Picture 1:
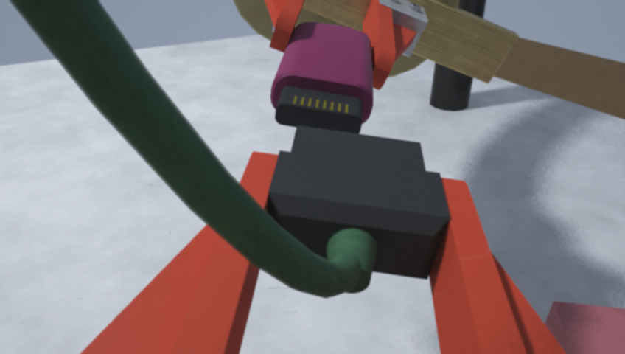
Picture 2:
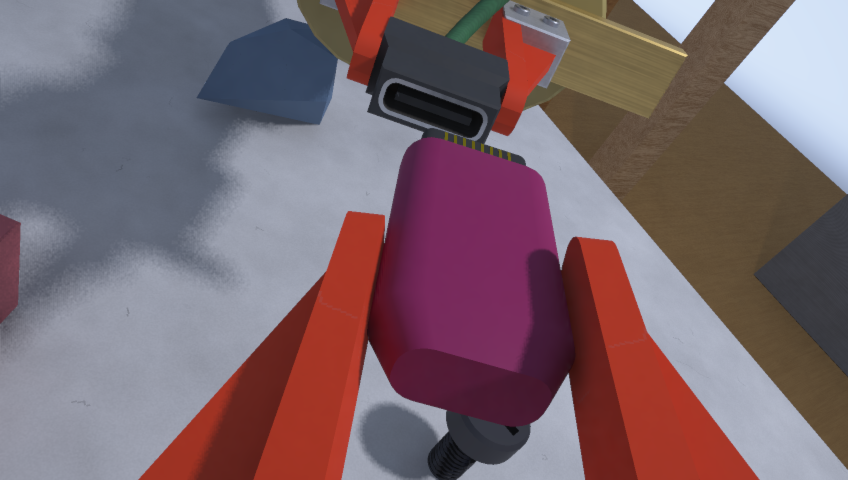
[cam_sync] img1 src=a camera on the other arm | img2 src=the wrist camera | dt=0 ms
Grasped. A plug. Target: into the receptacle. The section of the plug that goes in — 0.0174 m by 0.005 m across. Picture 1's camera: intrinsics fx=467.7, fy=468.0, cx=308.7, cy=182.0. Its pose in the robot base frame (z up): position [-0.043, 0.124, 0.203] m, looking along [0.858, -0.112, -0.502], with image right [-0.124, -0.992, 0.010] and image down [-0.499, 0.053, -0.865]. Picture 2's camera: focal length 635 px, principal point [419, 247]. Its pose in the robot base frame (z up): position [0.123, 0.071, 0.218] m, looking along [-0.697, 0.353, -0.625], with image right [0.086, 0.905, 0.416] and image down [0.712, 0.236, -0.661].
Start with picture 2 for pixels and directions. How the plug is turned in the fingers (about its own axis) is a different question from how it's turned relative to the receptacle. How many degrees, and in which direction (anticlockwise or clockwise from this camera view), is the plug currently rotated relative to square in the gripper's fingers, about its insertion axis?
12°, clockwise
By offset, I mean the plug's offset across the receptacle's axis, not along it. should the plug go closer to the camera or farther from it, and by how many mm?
closer to the camera, 2 mm
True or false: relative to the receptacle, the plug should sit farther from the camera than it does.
False
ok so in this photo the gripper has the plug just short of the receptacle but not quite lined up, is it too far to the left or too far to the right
too far to the right
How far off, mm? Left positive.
-7 mm
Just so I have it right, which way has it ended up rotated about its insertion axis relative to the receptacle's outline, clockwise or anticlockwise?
Anticlockwise
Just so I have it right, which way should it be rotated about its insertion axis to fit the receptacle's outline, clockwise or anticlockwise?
Clockwise
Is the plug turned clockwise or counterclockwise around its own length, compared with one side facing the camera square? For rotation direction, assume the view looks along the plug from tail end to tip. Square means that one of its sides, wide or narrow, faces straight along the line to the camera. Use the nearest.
clockwise
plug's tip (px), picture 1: [318, 120]
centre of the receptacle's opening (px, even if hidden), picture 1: [354, 154]
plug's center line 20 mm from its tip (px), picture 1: [324, 80]
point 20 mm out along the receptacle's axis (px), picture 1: [355, 104]
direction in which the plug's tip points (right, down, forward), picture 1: [-0.09, 0.58, -0.81]
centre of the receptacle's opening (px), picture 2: [433, 110]
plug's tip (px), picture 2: [472, 154]
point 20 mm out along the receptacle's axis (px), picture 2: [425, 165]
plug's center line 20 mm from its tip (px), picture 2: [471, 222]
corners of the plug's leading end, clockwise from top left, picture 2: [425, 124], [528, 157], [516, 183], [416, 151]
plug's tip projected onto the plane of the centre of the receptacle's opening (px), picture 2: [472, 125]
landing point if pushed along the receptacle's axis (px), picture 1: [313, 149]
